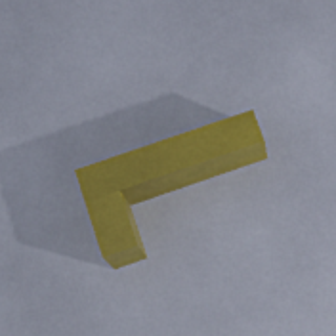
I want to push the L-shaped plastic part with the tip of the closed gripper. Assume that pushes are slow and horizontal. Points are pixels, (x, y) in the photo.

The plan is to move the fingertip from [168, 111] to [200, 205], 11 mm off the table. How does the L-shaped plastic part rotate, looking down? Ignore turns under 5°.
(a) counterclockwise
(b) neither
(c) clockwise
c
